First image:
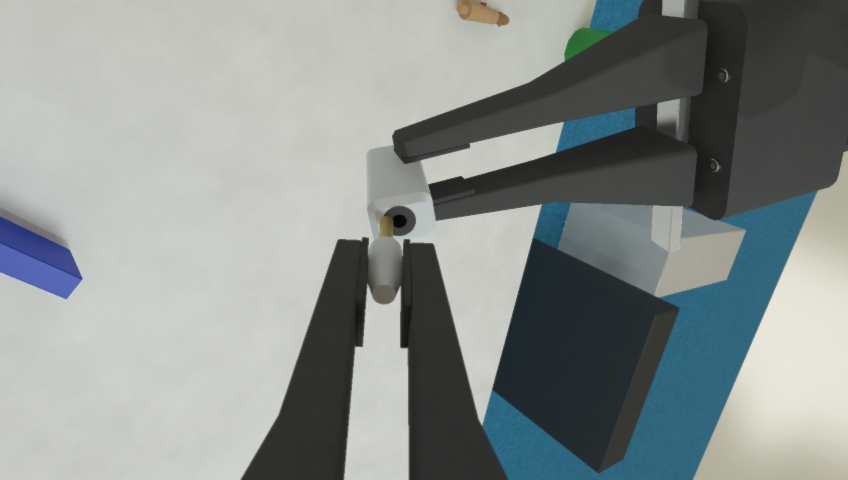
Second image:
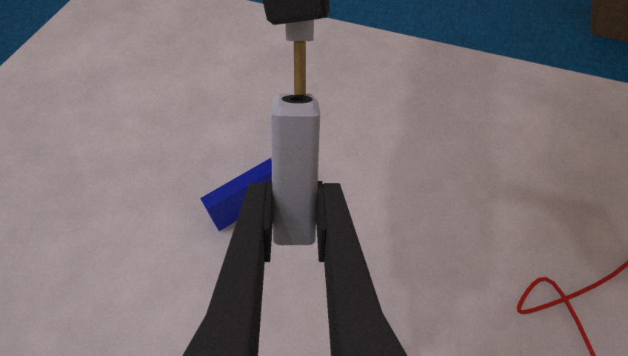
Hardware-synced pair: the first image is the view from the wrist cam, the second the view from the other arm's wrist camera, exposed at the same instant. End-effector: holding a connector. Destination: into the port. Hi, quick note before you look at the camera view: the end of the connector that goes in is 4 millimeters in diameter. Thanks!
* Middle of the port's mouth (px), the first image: x=399, y=221
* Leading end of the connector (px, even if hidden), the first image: x=386, y=220
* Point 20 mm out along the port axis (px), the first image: x=403, y=252
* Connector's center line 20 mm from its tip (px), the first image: x=385, y=254
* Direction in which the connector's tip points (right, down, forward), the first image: [-0.04, -0.49, 0.87]
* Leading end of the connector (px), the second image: x=300, y=95
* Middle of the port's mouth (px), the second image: x=297, y=99
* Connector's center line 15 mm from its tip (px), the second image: x=299, y=49
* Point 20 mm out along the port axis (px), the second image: x=297, y=36
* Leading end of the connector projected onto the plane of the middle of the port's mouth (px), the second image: x=300, y=96
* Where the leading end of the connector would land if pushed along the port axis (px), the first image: x=386, y=220
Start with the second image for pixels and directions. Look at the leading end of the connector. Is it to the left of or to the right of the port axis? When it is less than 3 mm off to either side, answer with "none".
none
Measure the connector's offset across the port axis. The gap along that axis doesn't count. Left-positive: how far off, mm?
-0.9 mm
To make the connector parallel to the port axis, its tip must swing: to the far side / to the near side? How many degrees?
4 degrees to the far side
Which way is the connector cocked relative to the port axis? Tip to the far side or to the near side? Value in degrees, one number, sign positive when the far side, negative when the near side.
-4
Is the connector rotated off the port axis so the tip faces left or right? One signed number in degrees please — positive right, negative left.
1
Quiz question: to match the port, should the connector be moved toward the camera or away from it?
Toward it
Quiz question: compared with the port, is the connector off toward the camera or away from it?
Away from it
